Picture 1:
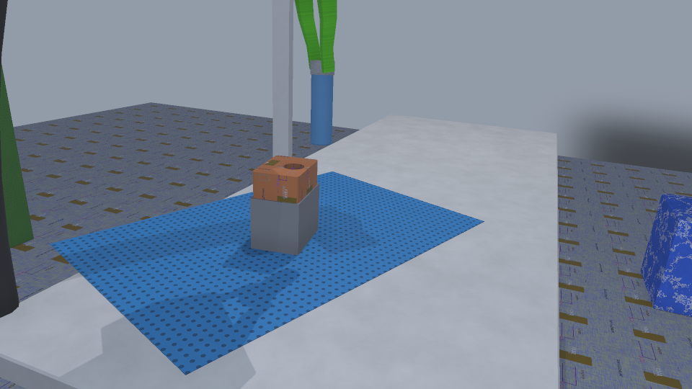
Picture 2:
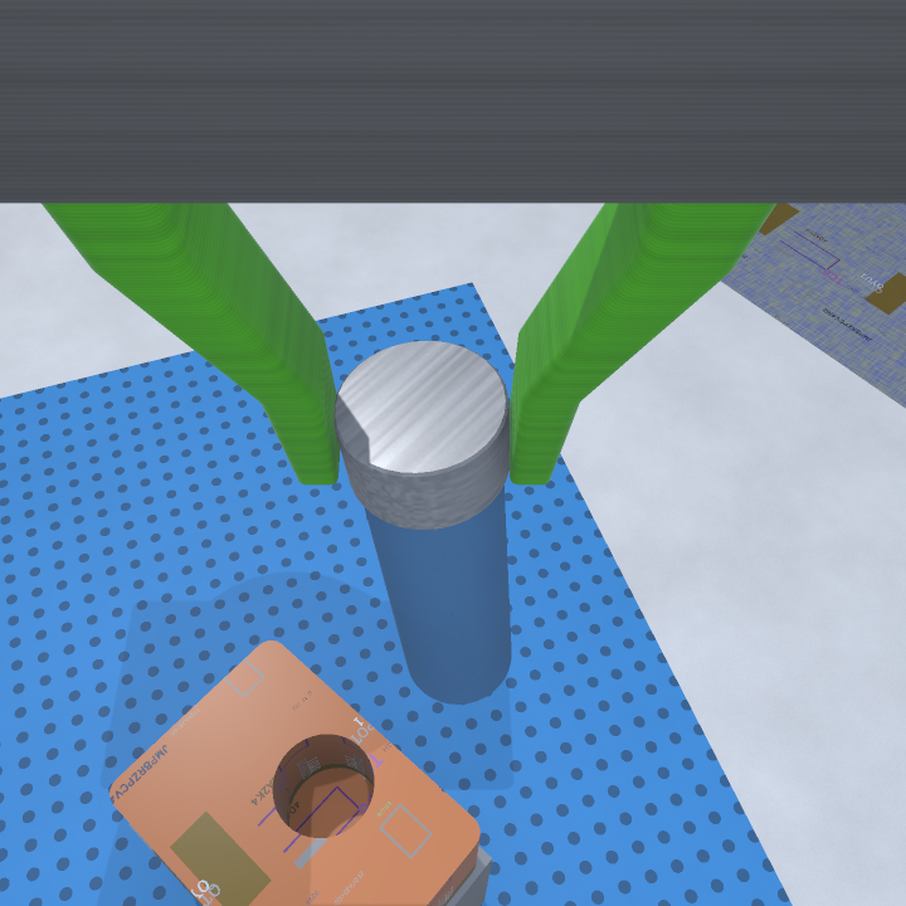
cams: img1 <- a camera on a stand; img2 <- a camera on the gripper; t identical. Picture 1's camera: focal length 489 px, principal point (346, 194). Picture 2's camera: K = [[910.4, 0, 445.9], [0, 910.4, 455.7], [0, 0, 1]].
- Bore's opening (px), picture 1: (293, 166)
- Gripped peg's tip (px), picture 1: (321, 144)
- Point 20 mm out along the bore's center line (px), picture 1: (294, 152)
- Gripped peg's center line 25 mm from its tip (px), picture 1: (321, 124)
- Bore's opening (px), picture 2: (323, 784)
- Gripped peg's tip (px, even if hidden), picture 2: (459, 656)
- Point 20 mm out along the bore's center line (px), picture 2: (315, 763)
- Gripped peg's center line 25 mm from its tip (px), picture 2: (452, 613)
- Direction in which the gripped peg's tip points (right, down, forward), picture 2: [0.08, 0.59, 0.80]
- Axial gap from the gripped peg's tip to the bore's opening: 39.2 mm
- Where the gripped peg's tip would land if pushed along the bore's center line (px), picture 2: (457, 708)
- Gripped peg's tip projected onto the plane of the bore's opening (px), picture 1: (320, 172)
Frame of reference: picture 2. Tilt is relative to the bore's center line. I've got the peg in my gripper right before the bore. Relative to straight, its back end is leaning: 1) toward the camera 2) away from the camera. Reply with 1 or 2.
2
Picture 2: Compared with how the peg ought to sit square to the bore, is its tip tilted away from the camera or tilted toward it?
Toward it
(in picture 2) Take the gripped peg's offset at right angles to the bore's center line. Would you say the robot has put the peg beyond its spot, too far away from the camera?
Yes
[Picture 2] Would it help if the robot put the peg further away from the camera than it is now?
No
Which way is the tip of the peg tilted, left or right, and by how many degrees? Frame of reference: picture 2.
Right, 4 degrees
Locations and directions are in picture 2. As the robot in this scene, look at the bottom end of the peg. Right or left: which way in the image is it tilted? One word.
right
